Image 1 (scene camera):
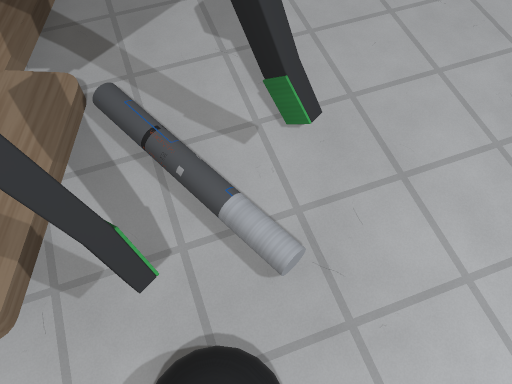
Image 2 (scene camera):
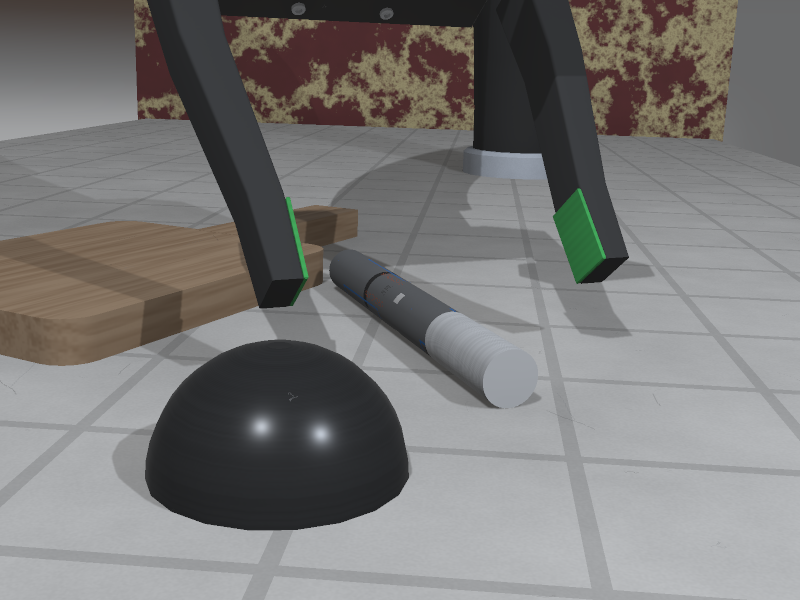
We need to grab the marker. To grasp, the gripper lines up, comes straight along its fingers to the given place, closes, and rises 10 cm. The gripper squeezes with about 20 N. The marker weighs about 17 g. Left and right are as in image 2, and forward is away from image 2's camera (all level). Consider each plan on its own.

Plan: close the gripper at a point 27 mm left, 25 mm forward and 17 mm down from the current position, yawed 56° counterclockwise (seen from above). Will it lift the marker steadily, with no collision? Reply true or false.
false

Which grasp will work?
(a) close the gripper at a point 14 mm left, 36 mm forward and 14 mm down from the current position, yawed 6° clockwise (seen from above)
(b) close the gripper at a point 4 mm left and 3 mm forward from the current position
(a)

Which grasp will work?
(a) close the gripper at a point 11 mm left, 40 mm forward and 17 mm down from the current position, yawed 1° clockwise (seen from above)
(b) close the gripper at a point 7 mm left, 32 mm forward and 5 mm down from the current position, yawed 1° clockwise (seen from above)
(a)

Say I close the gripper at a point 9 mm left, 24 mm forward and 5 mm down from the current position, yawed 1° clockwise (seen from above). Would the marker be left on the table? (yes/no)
yes

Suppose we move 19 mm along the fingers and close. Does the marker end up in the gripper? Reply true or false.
true

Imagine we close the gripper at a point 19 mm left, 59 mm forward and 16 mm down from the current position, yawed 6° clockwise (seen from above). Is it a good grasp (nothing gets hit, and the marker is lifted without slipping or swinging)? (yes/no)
no

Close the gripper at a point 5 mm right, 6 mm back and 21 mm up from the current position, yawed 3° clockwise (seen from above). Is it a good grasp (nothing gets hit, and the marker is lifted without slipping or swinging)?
No.
